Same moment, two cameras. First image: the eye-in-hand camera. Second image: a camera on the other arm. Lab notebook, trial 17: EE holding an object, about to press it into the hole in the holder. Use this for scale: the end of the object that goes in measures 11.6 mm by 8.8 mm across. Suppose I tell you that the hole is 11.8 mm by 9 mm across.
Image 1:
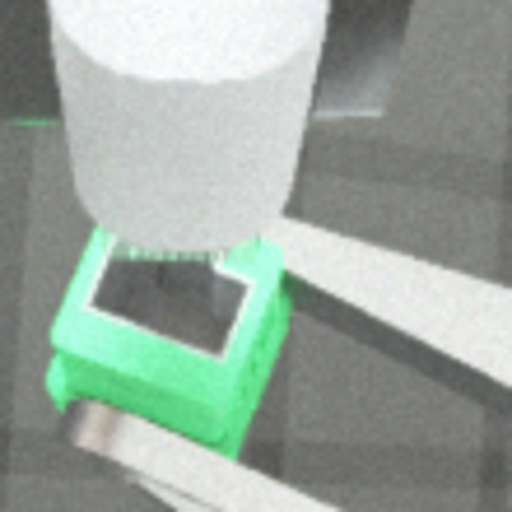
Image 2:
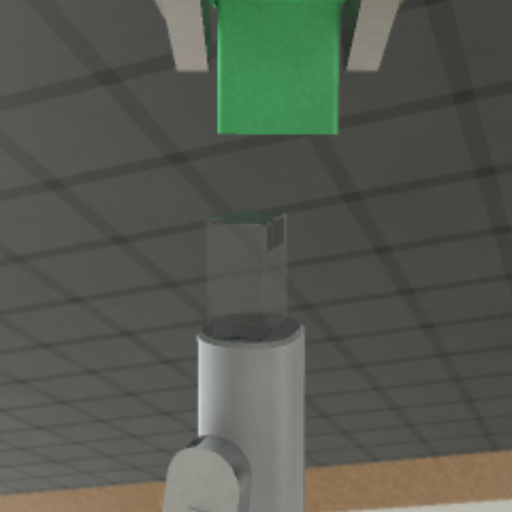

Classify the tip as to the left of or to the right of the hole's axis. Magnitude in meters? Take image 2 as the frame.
Left, 0.0031 m

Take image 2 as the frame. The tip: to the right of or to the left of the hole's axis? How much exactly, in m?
Left, 0.0031 m

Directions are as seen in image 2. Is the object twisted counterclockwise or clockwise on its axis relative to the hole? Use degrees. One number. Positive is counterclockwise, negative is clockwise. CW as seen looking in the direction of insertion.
+19

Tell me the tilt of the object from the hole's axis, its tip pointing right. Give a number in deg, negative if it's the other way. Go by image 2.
-1

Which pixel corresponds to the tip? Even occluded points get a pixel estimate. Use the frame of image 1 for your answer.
(181, 220)

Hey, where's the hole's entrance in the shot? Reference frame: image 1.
(169, 295)

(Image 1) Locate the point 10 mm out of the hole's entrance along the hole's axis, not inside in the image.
(168, 261)

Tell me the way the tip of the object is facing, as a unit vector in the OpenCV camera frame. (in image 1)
[0.01, 0.23, 0.97]

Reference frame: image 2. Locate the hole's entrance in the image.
(275, 130)

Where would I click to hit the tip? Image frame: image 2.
(251, 216)

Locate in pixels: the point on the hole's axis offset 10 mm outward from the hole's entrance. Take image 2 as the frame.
(274, 205)

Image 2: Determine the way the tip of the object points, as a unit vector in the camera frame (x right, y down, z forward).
[0.00, -0.99, -0.10]

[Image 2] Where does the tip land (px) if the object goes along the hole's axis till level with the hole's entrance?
(252, 129)

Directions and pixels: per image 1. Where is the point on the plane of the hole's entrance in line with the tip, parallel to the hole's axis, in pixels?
(181, 261)

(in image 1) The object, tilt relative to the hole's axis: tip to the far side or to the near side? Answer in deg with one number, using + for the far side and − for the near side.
+1

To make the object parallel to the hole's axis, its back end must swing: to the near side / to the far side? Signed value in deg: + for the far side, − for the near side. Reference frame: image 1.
+1
